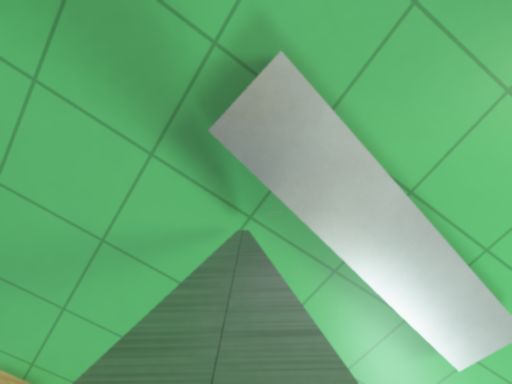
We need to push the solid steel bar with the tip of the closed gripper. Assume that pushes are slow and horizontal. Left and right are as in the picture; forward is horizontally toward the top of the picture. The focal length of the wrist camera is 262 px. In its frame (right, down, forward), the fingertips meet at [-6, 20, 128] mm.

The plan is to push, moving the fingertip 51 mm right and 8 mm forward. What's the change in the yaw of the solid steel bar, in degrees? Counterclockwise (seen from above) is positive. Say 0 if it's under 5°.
-11

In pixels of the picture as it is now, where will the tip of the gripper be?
[351, 219]

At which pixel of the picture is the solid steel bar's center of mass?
[383, 239]
